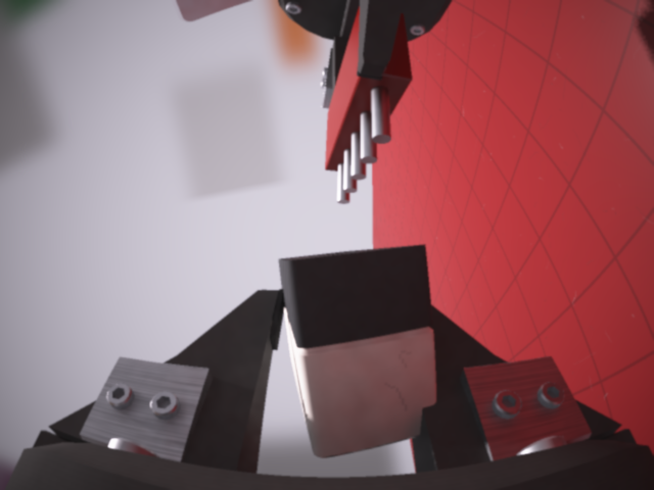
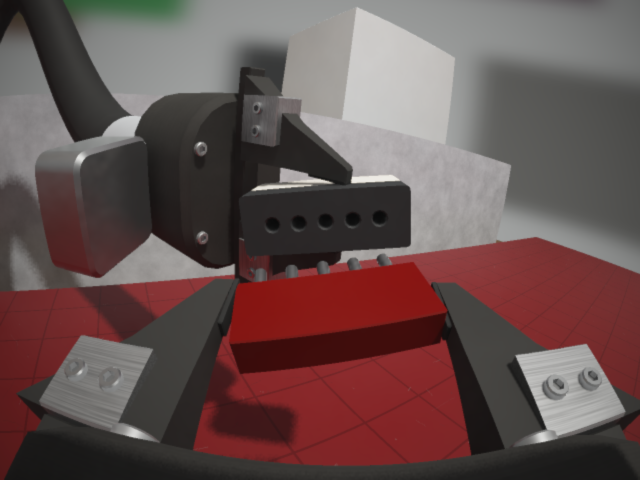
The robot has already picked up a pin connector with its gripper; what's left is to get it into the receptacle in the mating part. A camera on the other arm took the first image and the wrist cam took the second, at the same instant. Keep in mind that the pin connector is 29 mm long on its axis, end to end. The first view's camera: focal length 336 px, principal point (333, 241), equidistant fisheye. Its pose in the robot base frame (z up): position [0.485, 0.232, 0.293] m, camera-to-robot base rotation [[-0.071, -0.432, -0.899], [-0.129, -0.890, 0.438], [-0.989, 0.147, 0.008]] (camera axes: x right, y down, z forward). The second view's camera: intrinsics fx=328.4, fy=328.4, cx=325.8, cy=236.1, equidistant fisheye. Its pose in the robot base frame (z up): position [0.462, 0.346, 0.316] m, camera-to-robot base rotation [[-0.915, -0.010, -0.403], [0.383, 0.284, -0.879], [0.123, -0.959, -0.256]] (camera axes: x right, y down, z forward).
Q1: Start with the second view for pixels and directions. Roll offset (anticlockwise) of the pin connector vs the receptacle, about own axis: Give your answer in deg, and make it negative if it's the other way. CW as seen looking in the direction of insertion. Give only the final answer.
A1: 0
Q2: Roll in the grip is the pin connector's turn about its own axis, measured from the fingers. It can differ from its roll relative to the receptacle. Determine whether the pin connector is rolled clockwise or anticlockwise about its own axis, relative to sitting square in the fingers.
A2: anticlockwise
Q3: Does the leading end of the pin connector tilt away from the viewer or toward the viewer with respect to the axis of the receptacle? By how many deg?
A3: toward, 8°
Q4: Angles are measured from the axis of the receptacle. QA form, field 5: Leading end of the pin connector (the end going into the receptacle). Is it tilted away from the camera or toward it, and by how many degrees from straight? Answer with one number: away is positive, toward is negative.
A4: -8°
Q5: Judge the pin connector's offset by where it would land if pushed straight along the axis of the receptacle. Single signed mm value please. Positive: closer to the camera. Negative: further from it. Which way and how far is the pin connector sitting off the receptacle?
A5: -8.0
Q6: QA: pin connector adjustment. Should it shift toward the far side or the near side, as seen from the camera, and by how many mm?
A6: Near side, 8.0 mm
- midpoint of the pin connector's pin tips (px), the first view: (358, 177)
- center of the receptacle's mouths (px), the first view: (327, 254)
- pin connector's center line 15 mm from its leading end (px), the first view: (358, 116)
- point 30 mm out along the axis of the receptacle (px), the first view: (312, 113)
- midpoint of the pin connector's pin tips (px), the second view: (322, 266)
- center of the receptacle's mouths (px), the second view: (325, 221)
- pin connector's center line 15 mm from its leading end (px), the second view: (331, 301)
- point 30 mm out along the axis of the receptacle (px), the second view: (320, 257)
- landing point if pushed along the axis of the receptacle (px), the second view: (324, 247)
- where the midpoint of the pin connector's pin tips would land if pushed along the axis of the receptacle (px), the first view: (367, 249)
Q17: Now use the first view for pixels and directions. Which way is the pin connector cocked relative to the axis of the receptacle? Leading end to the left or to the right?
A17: left
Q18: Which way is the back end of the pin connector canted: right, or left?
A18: It's canted right.
